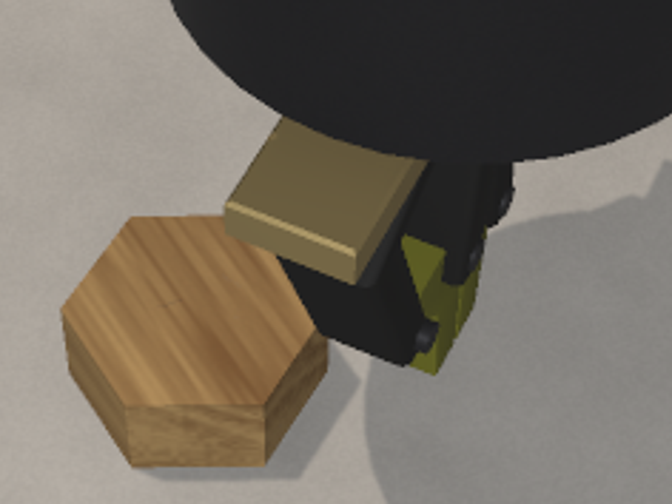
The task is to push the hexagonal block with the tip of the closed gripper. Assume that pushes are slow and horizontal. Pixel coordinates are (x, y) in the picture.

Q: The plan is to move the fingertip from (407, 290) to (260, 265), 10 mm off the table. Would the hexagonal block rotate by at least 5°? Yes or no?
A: Yes
